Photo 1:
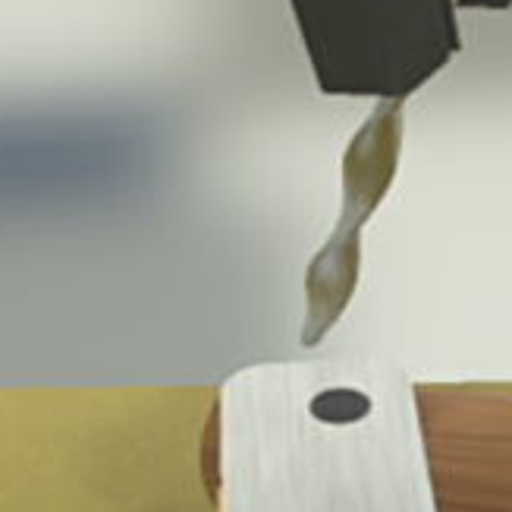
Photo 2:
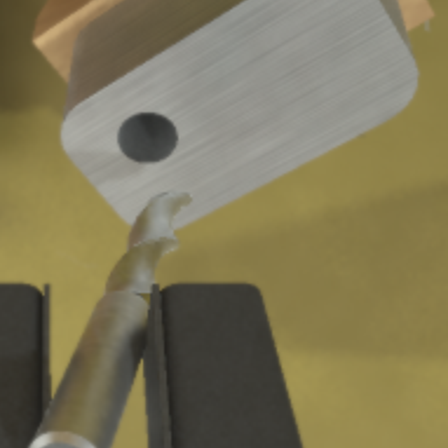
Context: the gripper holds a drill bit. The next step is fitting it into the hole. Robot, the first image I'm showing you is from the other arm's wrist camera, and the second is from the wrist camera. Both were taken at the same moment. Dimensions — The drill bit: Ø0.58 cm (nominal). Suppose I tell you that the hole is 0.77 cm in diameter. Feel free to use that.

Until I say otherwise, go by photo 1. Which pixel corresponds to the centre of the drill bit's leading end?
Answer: [312, 334]

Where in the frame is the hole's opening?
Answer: [340, 405]

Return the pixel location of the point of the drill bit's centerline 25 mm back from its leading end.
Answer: [378, 138]

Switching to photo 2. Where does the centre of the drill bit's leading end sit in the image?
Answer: [169, 201]

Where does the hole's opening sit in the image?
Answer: [147, 138]

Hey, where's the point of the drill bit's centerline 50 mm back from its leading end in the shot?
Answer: [87, 406]

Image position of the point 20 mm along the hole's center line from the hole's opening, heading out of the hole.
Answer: [143, 237]

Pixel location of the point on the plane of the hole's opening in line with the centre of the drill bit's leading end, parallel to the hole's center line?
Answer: [170, 148]

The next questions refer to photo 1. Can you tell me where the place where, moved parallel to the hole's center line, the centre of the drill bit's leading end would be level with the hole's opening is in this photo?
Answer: [317, 415]

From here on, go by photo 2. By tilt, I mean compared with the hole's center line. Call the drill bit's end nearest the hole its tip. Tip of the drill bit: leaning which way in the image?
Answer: Right

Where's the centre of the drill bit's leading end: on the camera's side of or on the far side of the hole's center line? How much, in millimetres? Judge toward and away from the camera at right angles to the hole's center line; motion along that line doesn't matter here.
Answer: far side, 1 mm

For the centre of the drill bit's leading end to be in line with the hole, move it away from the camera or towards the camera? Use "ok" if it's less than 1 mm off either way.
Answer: towards

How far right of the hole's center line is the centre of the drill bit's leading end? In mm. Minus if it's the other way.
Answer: +3

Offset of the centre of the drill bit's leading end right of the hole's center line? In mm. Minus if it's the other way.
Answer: +3

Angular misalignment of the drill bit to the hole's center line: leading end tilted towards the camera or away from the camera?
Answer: away
